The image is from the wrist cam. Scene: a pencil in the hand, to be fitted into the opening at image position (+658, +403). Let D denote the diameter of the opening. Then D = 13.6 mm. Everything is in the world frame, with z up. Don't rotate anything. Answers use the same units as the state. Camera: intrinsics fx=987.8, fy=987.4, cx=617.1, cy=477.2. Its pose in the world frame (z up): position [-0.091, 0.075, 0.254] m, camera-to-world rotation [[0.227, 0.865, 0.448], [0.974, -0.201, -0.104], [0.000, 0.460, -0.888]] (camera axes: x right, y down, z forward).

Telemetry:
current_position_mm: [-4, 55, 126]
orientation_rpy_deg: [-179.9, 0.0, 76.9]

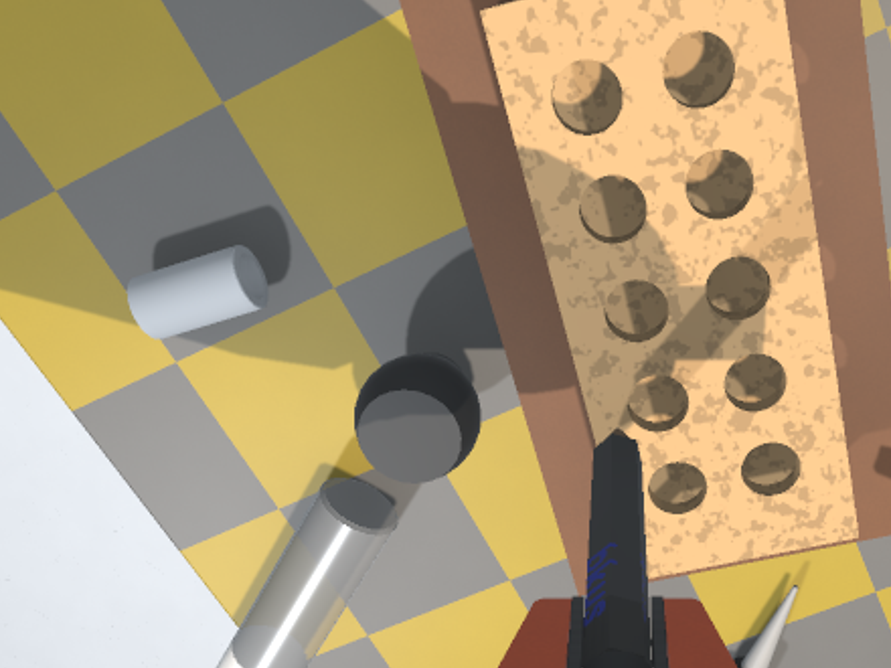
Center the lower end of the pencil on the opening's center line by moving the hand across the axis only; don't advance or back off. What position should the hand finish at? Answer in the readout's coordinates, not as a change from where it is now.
[-8, 65, 126]
